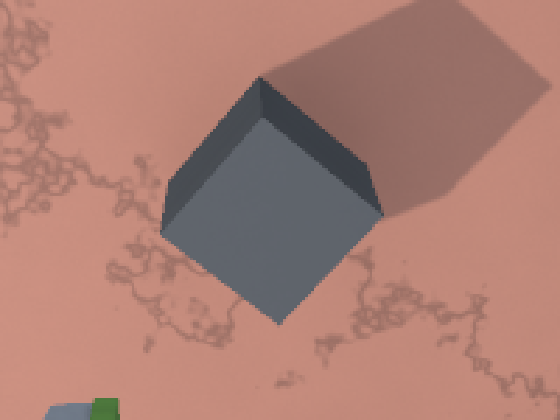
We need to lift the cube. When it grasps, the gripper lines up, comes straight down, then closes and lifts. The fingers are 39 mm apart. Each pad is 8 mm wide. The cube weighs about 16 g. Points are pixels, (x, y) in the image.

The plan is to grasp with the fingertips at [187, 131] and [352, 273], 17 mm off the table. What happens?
It's held firmly, and lifts cleanly.
